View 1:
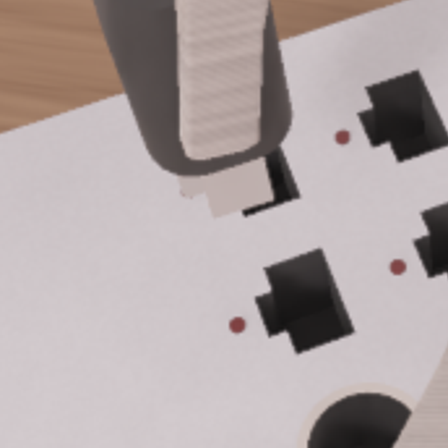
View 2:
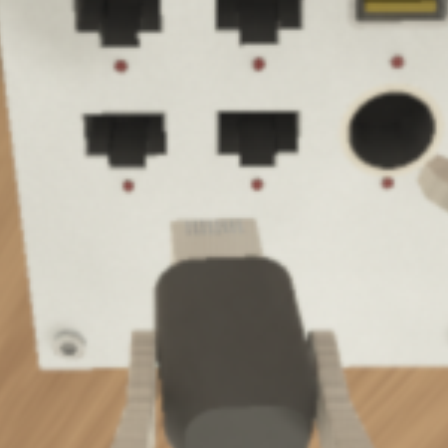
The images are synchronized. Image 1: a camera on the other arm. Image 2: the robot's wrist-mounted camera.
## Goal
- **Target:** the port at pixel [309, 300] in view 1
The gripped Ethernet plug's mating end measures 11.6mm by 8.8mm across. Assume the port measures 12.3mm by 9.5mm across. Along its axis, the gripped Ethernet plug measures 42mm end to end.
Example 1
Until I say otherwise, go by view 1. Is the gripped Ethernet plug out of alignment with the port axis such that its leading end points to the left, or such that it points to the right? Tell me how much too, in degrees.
0°
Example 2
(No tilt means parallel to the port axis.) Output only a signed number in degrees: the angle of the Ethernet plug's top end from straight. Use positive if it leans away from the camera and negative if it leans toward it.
-6
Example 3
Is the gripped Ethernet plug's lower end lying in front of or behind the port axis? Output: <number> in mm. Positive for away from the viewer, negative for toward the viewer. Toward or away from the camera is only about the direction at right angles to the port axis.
6
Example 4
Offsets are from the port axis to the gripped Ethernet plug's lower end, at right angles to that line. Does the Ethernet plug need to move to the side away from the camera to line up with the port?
No
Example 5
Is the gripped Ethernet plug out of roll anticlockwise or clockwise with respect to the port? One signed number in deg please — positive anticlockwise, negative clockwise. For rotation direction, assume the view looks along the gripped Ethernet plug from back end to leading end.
-2
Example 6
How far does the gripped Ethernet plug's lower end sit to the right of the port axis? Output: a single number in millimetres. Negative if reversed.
-5
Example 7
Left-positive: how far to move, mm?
-5 mm
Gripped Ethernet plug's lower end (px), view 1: (228, 164)
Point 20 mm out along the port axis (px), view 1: (287, 212)
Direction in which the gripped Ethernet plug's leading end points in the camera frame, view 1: [-0.03, 0.46, 0.89]
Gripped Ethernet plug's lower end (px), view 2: (212, 238)
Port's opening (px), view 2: (257, 132)
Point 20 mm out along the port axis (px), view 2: (261, 203)
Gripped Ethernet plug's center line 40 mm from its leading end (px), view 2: (244, 432)
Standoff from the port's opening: 22 mm
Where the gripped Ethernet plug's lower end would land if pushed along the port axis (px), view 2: (213, 158)
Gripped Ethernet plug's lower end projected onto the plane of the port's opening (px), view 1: (257, 265)
